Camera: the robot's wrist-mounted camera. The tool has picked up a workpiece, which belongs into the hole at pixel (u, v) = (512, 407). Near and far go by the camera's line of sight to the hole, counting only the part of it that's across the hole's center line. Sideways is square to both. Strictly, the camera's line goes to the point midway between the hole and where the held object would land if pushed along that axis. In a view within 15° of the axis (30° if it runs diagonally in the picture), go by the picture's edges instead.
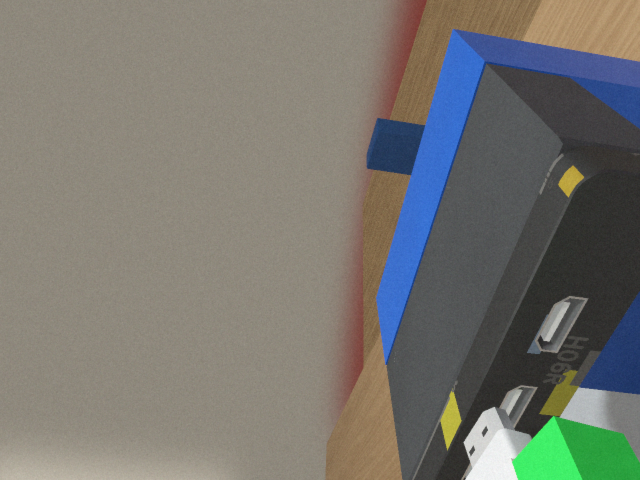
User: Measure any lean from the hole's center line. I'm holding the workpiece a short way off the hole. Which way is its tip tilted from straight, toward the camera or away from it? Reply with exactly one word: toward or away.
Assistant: away
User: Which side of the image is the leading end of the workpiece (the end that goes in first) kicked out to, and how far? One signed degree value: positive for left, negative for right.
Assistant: 4.1°
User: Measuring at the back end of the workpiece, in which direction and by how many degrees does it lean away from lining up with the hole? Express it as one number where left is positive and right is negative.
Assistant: -4.1°
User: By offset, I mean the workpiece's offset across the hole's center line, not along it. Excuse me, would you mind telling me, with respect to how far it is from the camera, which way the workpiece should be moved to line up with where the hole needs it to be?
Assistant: Farther from the camera
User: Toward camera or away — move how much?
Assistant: 5.3 mm away from the camera.
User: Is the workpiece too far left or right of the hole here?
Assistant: left
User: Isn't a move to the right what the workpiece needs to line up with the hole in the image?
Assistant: Yes
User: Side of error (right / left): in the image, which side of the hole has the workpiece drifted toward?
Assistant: Left
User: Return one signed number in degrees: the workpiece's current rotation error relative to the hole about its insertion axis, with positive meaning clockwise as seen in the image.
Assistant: 10.1
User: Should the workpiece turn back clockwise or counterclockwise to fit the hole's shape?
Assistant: counterclockwise
